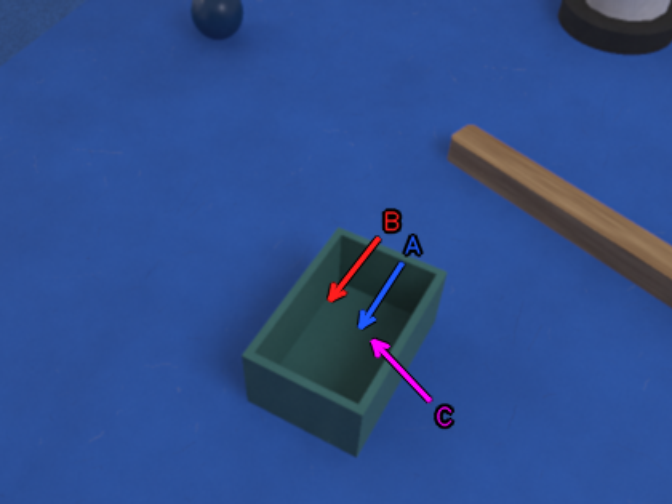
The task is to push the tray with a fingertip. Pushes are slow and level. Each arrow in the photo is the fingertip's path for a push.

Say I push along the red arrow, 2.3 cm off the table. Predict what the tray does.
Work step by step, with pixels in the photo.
The push goes from (377, 239) to (330, 298).
In the photo, it goes mostly down.
The center of mass is at (346, 341). Projected to the push's height, it's at (347, 333).
The push's line passes left of the center of mass.
Pushing down, left of the center of mass, turns it counterclockwise.
Answer: It slides, and turns counterclockwise by about 25° (seen from above).
